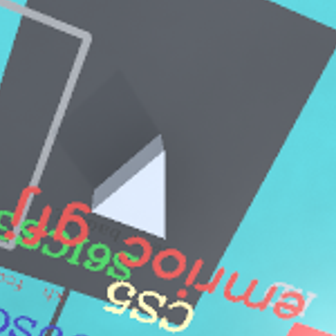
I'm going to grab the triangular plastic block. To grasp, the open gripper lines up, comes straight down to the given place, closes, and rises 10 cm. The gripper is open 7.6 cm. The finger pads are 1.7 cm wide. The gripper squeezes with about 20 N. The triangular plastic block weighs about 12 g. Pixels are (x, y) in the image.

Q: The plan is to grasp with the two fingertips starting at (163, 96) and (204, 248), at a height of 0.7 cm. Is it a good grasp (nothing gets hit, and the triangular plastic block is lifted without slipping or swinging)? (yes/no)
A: yes
